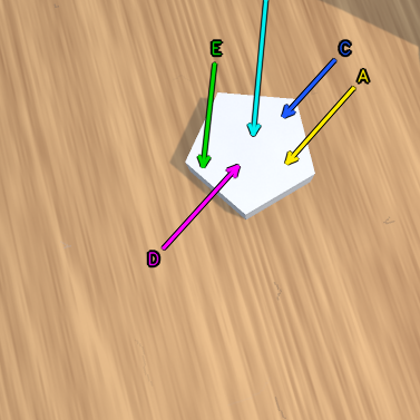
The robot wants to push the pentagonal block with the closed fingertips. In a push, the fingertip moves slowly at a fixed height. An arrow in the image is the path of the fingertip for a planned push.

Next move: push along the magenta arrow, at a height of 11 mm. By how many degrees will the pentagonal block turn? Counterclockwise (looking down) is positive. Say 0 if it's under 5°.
0
